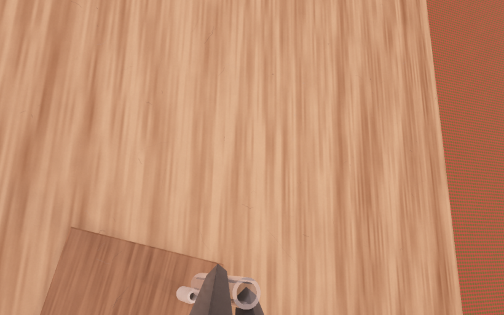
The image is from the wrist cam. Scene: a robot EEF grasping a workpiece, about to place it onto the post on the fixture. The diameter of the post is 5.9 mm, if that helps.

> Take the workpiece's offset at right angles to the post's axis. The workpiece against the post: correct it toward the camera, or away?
toward the camera
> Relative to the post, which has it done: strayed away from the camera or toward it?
away
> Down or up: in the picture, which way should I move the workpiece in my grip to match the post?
down
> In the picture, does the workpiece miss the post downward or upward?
It misses upward in the picture.
